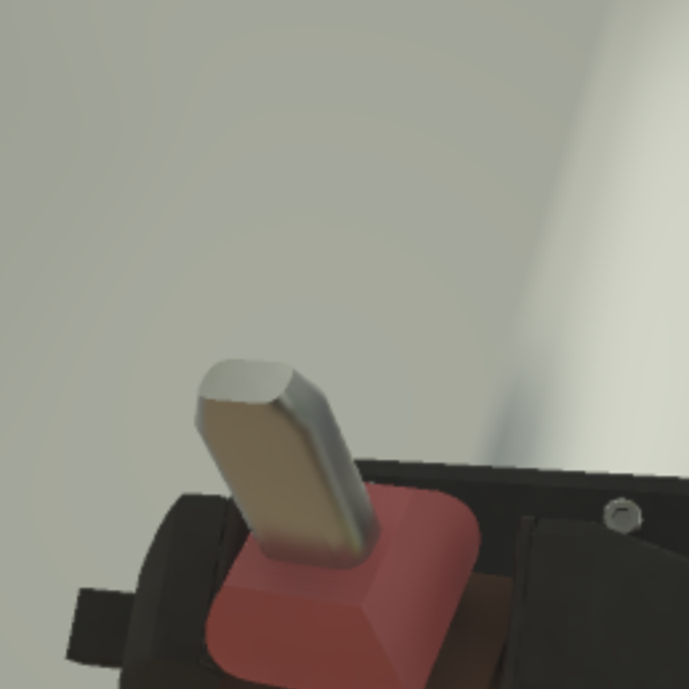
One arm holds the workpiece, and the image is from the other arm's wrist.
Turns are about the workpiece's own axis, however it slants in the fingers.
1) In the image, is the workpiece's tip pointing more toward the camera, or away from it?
toward
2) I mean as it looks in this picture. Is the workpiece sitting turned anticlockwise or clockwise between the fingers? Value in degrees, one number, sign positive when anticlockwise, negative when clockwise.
-7
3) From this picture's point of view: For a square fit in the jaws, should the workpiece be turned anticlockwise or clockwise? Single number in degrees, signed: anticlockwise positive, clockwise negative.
7
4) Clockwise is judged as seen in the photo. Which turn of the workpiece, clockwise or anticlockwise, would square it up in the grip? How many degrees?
anticlockwise, 7°
